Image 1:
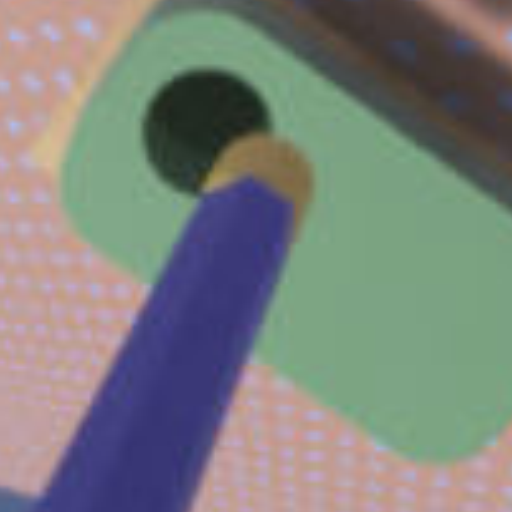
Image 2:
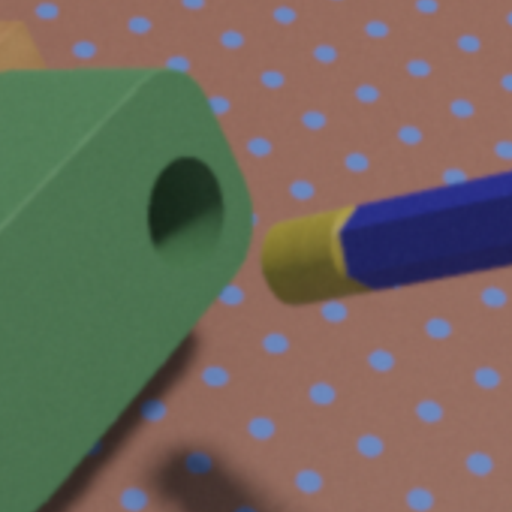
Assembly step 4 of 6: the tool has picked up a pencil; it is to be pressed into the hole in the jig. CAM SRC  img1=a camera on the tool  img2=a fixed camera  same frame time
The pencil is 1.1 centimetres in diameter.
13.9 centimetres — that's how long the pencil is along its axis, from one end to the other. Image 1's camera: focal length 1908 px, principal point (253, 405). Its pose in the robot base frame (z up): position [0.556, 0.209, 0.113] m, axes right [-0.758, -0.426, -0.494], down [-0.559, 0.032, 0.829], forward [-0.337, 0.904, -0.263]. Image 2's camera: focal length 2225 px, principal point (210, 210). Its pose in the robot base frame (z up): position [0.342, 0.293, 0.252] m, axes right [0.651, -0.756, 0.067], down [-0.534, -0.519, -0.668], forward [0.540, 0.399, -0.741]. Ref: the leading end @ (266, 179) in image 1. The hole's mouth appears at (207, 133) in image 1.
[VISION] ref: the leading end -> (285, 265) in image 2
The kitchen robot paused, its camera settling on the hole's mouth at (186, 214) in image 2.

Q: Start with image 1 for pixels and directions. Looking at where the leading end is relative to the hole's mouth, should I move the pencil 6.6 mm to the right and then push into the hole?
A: Not yet. That move goes the wrong way. Swing the pencil's tail end 10° to the right and 7° toward the top of the picture, pivoting on its leading end. Shift the pencil 6.6 mm to the left. Then slide it straight in.
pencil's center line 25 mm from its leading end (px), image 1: (227, 264)
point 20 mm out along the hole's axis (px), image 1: (205, 169)
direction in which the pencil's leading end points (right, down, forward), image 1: [0.16, -0.43, 0.89]
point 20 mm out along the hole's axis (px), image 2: (303, 218)
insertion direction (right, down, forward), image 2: [-0.76, -0.03, 0.65]
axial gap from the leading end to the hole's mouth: 19.7 mm
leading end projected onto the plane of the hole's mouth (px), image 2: (170, 258)
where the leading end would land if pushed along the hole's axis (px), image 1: (263, 144)
